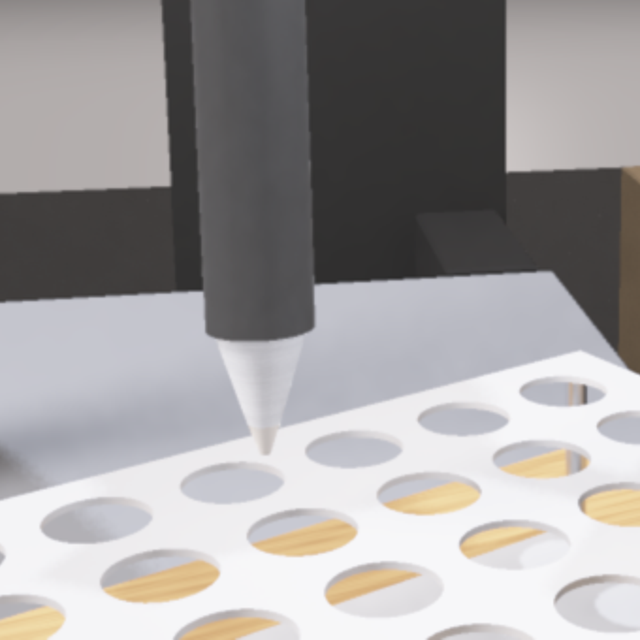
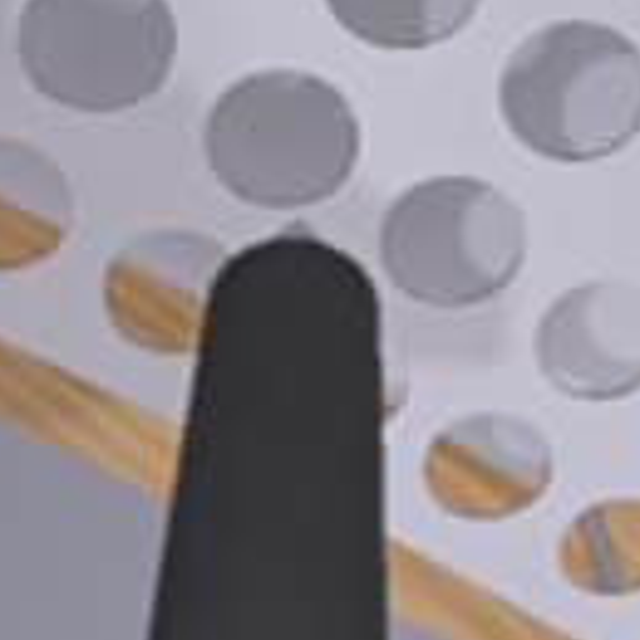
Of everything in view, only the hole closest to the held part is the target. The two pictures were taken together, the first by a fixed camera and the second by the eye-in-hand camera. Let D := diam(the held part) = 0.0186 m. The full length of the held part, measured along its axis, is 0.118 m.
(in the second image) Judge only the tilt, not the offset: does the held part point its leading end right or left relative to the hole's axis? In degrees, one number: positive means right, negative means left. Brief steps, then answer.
Leading end at (299, 224)
50 mm back along its center line: (282, 460)
If it were straight, that would be at (317, 444)
The difference has a component of 36.2 px left
At about 11.19 px/mm, that's 36.2 / 11.19 = 3.2 mm
Its rear end leans asin(3.2 / 50) = 4° that way, so its leading end points right
So: 4
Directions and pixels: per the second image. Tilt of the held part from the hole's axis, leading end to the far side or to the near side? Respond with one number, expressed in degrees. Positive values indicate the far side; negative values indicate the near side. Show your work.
Leading end at (299, 224)
50 mm back along its center line: (282, 460)
If it were straight, that would be at (317, 444)
The difference has a component of 14.6 px to the far side
At about 9.2 px/mm, that's 14.6 / 9.2 = 1.6 mm
Its rear end leans asin(1.6 / 50) = 2° that way, so its leading end points to the near side
So: -2
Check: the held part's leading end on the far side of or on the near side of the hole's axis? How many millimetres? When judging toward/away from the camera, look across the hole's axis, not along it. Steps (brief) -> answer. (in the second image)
The second image: leading end at (299, 224), hole at (281, 139)
The first image: leading end at (265, 454), hole at (303, 531)
Let g be the gap along the axis, d the offset away from the second image's camera, and s the offset to the right in the second image
s ≈ 1.4 mm
In the second image it looks 10.5 mm out along the axis: 0.34 g + 0.94 d - 0.01 s = 10.5
In the first image it looks 13.6 mm out along the axis: 0.9 g + 0.18 d - 0.39 s = 13.6
Solving: g = 14.5 mm, d = 5.9 mm
So: far side, 5.9 mm
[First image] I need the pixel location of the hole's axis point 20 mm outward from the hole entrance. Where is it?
(299, 424)
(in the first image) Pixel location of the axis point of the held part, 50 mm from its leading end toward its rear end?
(254, 169)
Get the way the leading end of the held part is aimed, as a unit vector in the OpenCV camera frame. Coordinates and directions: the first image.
[0.01, 0.99, 0.16]
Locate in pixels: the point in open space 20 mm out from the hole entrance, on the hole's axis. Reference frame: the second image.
(285, 197)
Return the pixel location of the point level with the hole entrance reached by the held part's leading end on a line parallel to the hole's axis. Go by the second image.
(296, 181)
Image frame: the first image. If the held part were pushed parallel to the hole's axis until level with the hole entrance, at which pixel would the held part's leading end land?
(268, 530)
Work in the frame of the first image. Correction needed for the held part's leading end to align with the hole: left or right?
right
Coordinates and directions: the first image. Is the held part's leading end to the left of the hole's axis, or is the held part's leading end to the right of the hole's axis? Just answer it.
left
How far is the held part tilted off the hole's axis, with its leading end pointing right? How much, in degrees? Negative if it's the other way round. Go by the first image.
0
